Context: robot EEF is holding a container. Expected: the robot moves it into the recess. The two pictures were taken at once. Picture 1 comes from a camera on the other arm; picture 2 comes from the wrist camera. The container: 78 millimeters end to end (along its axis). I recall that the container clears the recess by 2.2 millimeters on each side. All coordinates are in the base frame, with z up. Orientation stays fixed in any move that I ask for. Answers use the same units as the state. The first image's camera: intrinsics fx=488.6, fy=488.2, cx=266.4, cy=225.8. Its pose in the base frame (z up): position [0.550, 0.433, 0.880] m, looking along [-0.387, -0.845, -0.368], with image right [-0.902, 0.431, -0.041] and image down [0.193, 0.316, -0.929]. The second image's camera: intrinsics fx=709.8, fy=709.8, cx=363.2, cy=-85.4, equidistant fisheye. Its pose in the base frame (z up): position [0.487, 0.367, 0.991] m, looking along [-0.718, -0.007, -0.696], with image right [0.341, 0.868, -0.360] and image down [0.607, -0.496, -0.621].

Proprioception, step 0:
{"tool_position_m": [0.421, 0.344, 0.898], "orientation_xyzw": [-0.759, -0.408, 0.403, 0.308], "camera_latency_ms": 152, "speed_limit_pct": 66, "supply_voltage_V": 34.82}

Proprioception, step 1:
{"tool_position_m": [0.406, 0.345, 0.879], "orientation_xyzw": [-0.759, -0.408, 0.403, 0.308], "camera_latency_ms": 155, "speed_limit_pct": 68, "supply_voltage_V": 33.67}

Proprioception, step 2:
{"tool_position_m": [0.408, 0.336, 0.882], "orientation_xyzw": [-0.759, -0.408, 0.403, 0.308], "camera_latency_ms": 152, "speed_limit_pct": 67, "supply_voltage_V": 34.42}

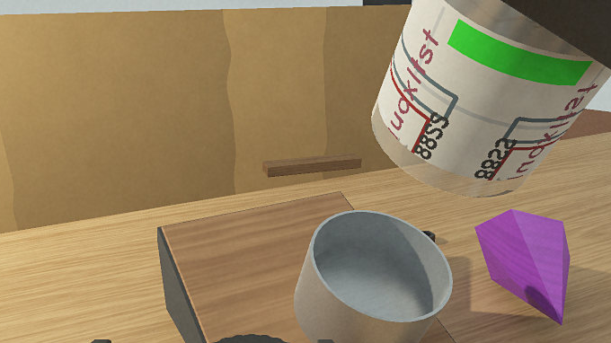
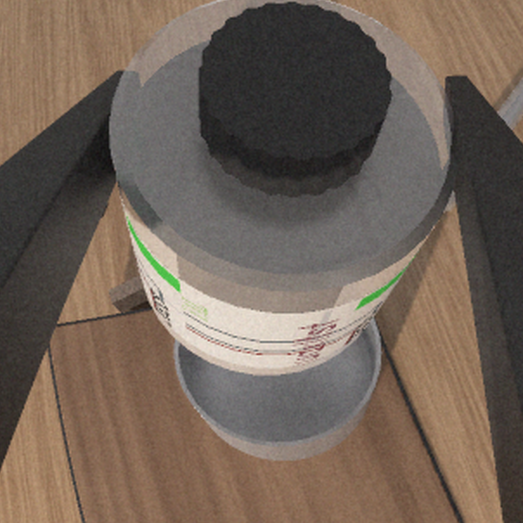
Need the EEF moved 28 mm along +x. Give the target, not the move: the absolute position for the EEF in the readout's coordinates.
[0.436, 0.336, 0.882]
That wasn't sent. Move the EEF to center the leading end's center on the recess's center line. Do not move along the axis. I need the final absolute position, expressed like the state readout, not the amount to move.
[0.412, 0.335, 0.882]
